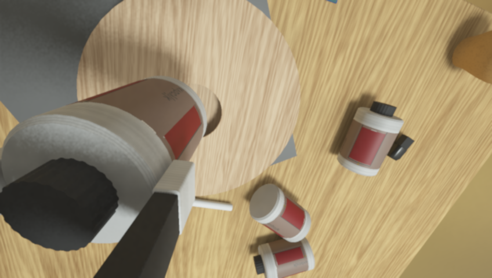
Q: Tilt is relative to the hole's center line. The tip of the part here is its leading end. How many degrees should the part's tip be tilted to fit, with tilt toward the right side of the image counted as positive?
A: -15°
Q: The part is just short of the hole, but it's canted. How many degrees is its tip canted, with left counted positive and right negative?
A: -15°
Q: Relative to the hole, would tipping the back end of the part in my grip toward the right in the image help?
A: Yes
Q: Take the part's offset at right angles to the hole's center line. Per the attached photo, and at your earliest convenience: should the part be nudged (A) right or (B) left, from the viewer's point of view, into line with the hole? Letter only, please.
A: A
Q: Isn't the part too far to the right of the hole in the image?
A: No
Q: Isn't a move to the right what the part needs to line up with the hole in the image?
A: Yes
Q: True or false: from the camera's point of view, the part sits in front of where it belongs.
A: True
